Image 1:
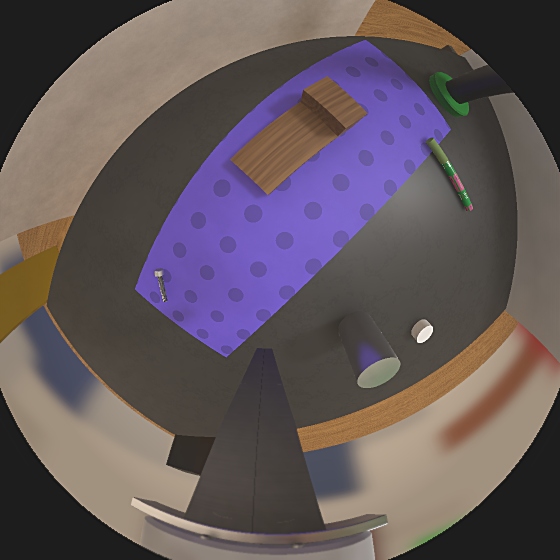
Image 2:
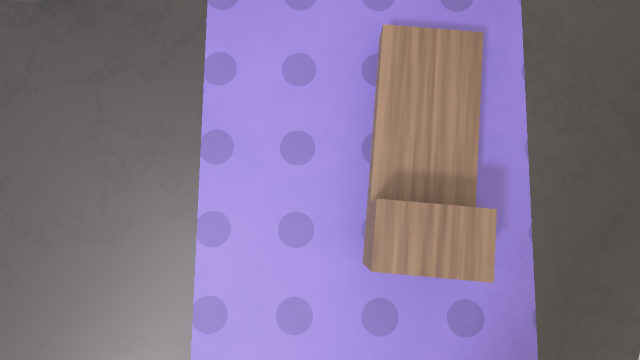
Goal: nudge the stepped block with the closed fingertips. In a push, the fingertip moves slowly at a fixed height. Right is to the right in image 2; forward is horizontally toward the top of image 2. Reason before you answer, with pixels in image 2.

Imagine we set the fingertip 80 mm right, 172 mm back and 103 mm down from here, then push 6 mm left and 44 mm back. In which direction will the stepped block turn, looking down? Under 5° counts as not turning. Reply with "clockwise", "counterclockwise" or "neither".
Center of mass: (424, 173)
Path: (390, 164) to (382, 243)
Looking along the push, its line passes 20 mm right of the center of mass.
Pushing on the right turns it counterclockwise.
Answer: counterclockwise
